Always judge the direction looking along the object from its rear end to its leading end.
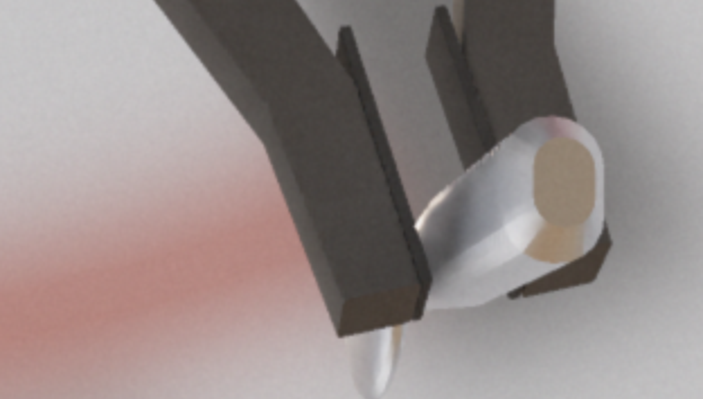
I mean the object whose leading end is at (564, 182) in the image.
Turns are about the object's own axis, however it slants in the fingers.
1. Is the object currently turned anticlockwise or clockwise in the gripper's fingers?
anticlockwise
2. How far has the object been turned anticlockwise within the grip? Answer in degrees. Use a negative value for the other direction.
15
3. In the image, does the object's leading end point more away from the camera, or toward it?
toward
